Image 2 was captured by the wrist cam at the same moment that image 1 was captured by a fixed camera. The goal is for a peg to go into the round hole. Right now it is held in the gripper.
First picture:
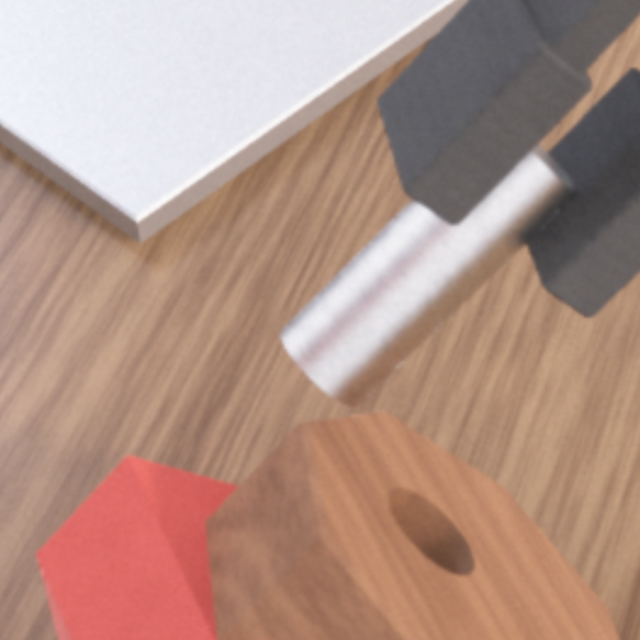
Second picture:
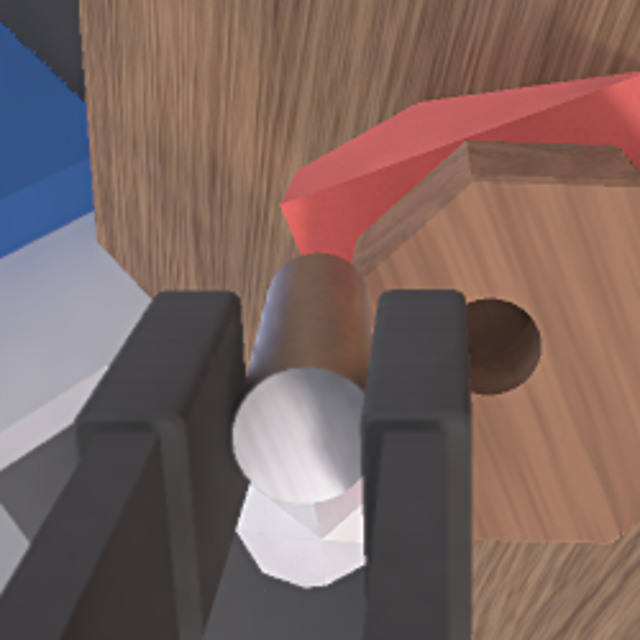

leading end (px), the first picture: (319, 367)
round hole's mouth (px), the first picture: (431, 531)
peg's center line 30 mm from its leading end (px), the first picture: (491, 200)
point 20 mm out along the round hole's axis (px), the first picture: (538, 427)
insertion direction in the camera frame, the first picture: [-0.66, 0.67, 0.32]
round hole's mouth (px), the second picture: (489, 347)
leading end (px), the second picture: (318, 302)
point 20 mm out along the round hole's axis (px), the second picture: (498, 421)
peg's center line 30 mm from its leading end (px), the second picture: (309, 399)
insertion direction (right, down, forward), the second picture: [-0.01, -0.24, 0.97]
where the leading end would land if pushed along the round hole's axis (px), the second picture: (324, 282)
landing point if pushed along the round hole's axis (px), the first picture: (284, 404)
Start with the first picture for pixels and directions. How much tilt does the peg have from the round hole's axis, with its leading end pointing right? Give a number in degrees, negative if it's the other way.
-2
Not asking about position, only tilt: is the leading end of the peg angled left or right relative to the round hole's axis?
left
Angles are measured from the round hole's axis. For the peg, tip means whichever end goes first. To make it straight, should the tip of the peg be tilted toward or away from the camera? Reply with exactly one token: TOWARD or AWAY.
AWAY
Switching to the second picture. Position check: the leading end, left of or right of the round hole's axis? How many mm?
left, 23 mm
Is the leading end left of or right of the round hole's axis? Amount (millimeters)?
left, 23 mm
